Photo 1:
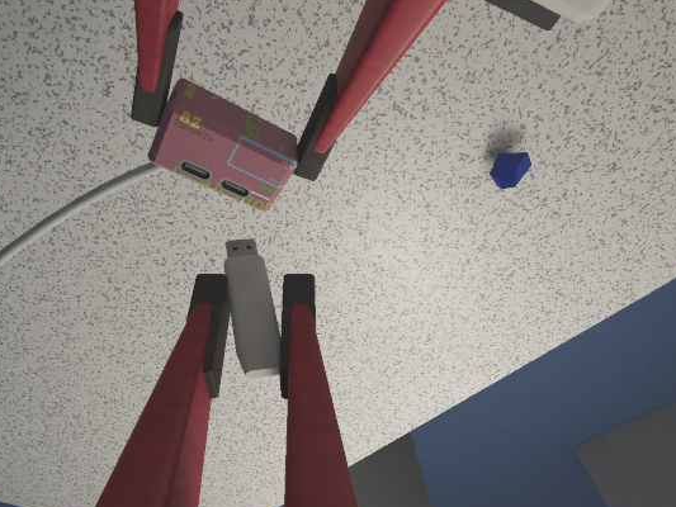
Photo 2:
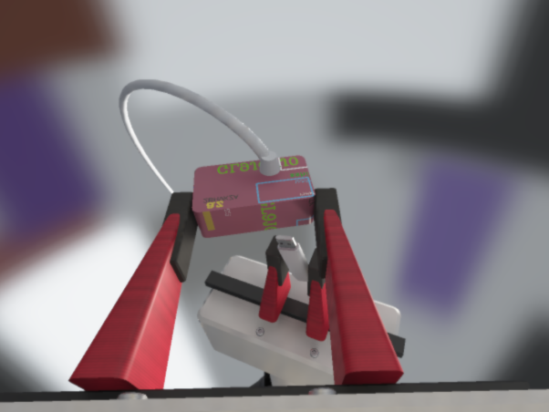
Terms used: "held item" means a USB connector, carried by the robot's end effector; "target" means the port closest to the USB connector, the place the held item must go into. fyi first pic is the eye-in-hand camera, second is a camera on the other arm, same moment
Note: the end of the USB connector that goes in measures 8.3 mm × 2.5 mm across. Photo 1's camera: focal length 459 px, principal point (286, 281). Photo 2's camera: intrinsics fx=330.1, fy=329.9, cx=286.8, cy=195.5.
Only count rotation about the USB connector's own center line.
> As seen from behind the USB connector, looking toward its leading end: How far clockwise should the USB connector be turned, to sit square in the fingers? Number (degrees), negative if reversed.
-7
